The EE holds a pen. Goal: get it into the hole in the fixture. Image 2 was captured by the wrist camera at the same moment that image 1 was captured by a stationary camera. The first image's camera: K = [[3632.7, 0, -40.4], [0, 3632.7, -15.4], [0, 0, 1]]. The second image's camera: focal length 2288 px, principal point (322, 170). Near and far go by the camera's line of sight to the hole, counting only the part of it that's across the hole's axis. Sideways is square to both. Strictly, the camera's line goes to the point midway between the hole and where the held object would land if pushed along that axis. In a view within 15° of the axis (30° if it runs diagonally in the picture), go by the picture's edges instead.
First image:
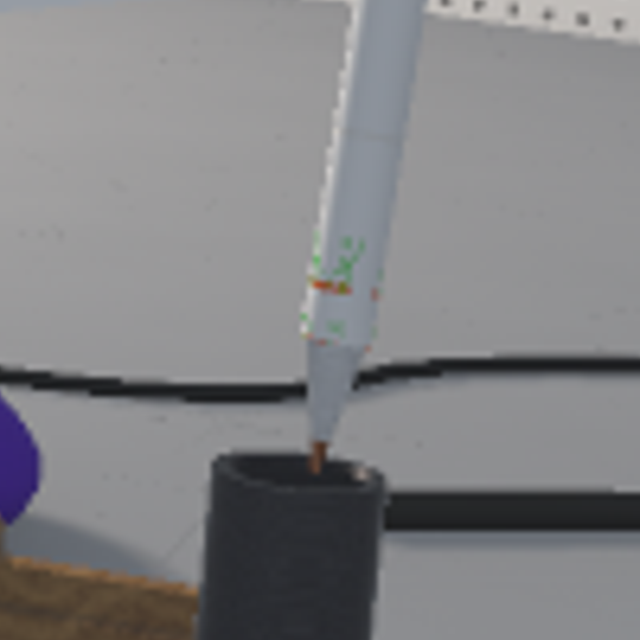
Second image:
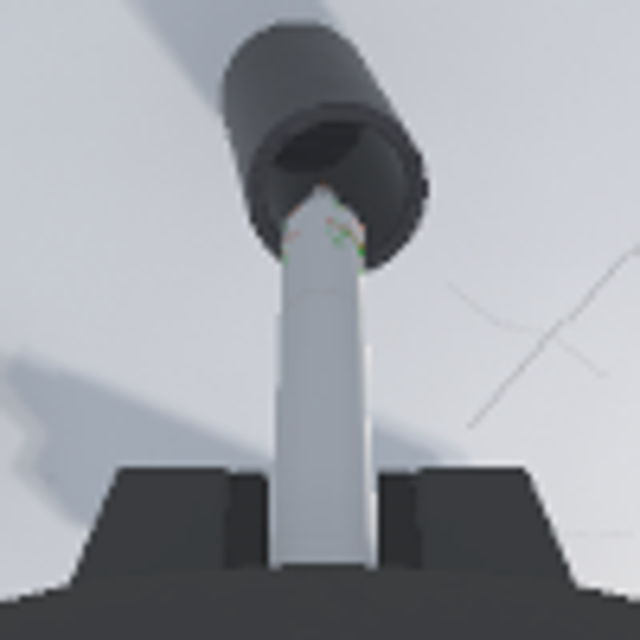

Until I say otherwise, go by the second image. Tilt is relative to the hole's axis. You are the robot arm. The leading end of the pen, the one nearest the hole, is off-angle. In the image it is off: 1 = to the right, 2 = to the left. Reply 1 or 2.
1
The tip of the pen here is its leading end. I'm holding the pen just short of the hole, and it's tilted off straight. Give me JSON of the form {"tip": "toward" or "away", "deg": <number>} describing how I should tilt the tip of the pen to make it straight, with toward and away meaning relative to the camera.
{"tip": "away", "deg": 4}
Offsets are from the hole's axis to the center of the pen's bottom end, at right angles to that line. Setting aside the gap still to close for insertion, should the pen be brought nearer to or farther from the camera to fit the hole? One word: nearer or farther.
farther
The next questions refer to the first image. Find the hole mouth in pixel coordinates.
(299, 471)
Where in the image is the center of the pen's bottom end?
(314, 471)
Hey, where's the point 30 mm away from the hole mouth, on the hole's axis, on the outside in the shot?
(327, 182)
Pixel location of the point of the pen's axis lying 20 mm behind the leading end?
(346, 278)
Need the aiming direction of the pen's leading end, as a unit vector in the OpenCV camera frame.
[-0.16, 0.99, -0.03]
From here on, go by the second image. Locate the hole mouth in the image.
(337, 191)
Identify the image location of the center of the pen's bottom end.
(322, 185)
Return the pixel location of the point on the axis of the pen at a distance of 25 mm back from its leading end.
(322, 284)
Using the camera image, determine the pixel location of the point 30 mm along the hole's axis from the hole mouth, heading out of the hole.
(372, 275)
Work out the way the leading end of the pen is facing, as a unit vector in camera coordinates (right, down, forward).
[0.00, -0.34, 0.94]
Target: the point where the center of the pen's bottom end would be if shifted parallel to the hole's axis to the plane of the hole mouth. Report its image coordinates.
(322, 185)
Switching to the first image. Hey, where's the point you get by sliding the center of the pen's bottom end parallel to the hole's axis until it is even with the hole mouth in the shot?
(314, 473)
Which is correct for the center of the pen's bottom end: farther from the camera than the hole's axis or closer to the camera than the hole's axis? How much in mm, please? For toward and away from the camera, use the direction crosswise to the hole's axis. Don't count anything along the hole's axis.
0.2 mm closer
